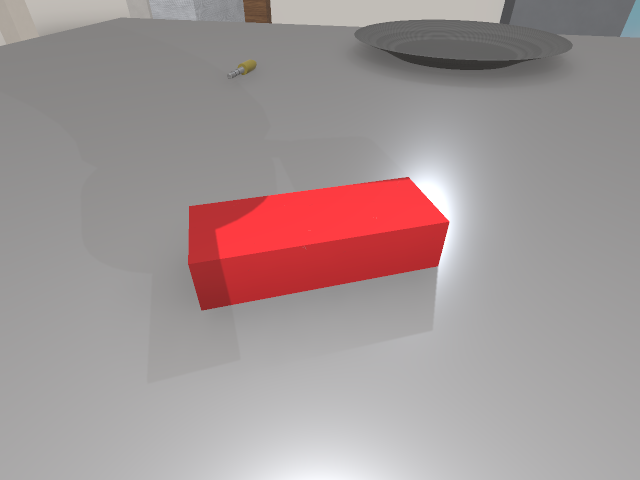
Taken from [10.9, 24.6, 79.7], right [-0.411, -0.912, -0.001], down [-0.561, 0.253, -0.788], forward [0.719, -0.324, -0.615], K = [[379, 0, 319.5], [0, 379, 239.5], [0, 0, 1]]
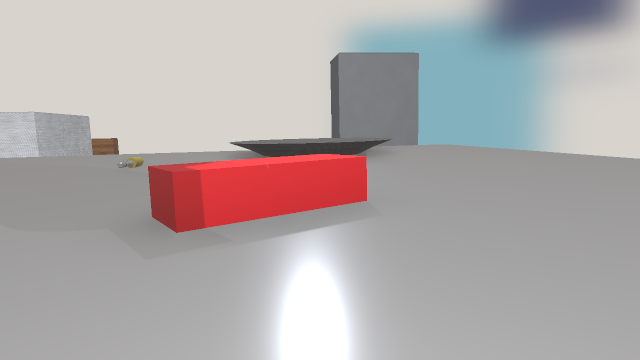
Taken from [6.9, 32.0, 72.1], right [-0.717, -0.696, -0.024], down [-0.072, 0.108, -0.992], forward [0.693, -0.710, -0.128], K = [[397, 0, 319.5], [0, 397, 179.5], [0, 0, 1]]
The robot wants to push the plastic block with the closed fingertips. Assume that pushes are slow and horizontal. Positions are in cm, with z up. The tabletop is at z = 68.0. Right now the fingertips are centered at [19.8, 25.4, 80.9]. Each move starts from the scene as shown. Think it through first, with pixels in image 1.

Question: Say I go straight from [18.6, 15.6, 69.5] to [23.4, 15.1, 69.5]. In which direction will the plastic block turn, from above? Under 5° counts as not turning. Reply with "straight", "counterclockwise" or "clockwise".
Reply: Center of mass: [315, 236]
Path: [447, 279] to [391, 213]
Looking along the push, its line passes 4.0 cm right of the center of mass.
Pushing on the right turns it counterclockwise.
Answer: counterclockwise

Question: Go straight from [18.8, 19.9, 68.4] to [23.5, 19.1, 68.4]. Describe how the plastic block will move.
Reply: Center of mass: [315, 236]
Path: [346, 328] to [315, 249]
The line of the push goes through the center of mass.
That leaves almost no lever to turn it.
Answer: It slides along with almost no turn.

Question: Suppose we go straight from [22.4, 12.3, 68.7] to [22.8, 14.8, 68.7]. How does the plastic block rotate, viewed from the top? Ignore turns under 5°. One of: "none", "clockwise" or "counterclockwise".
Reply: Center of mass: [315, 236]
Path: [449, 222] to [402, 231]
The line of the push goes through the center of mass.
That leaves almost no lever to turn it.
Answer: none

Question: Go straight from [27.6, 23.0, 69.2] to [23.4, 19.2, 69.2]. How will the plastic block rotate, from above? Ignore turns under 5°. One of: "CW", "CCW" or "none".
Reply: Center of mass: [315, 236]
Path: [211, 211] to [313, 237]
The line of the push goes through the center of mass.
The fingertip meets that side 52° from head-on, so it slides along it, and the force ends up right of the center of mass.
That turns it counterclockwise.
Answer: CCW
